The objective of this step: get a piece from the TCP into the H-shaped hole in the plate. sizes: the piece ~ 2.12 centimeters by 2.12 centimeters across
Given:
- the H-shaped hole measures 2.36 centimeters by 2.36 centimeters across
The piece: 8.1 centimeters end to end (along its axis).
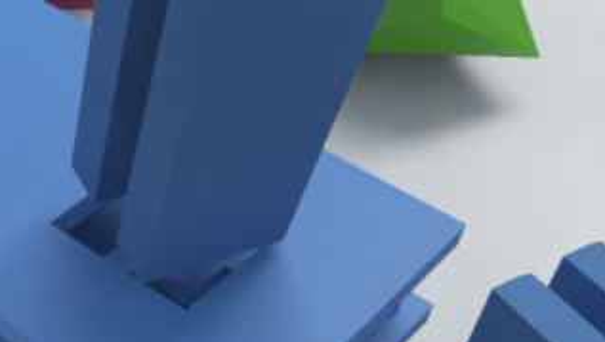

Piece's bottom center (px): [174, 207]
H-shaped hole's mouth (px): [173, 220]
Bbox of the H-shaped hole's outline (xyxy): [51, 148, 293, 300]
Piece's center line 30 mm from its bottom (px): [228, 16]
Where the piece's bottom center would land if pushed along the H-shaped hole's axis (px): [173, 219]
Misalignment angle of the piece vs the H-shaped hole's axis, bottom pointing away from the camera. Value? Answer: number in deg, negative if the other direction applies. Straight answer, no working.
6
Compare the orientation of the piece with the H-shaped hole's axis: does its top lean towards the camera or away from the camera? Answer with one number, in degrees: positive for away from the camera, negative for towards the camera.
-6
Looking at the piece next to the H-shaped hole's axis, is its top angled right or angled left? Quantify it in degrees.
Right, 7 degrees
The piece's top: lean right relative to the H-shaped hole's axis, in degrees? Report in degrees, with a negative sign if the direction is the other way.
7
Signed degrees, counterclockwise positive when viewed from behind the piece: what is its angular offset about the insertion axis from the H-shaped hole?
-22
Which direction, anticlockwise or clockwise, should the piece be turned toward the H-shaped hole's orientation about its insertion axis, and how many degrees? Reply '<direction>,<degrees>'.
anticlockwise,22
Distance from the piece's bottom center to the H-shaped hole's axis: 0.1 mm
